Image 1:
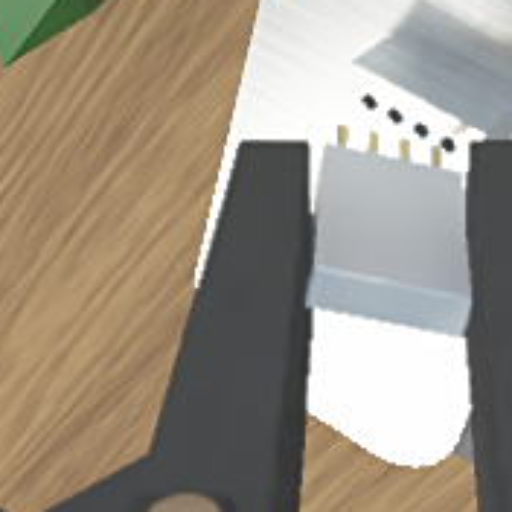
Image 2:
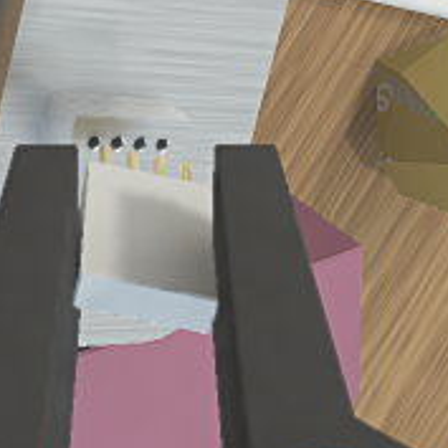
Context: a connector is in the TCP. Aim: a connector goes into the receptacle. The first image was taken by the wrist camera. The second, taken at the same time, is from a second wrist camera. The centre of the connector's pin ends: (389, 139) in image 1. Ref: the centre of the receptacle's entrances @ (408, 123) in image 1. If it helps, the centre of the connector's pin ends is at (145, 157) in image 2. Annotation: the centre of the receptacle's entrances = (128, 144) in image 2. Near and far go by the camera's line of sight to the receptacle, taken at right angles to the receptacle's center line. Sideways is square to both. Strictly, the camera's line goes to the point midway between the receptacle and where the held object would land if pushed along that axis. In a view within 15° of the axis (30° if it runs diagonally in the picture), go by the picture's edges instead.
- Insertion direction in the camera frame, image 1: [0.50, -0.27, 0.82]
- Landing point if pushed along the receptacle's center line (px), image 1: (408, 123)
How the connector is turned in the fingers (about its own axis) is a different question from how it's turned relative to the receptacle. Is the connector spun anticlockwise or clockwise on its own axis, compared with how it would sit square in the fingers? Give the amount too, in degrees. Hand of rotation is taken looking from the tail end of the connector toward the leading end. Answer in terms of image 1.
Clockwise, 13.4°
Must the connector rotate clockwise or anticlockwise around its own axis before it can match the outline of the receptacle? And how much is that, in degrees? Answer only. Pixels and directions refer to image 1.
Clockwise, 2.3°
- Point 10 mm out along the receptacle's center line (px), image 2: (168, 175)
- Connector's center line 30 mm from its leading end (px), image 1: (389, 288)
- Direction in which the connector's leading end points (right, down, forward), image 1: [0.00, -0.31, 0.95]
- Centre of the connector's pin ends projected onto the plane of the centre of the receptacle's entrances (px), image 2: (128, 144)
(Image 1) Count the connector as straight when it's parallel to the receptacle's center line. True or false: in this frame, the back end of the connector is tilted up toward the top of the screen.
False
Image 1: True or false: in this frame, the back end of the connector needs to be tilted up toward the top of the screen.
True
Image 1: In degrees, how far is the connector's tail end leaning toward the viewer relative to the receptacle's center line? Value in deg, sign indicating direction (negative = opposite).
21.8
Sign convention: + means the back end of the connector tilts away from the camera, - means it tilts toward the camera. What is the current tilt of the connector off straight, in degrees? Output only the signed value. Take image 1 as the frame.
-21.8
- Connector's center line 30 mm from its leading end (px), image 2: (145, 289)
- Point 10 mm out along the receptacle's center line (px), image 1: (363, 160)
